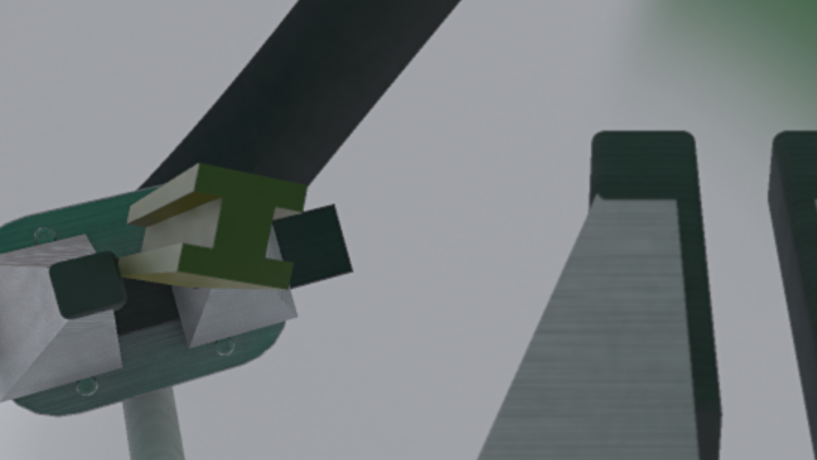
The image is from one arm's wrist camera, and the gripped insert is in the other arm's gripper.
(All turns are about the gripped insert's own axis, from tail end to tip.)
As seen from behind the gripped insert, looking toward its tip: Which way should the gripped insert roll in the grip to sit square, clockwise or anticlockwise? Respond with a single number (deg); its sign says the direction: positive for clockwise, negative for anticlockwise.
+26
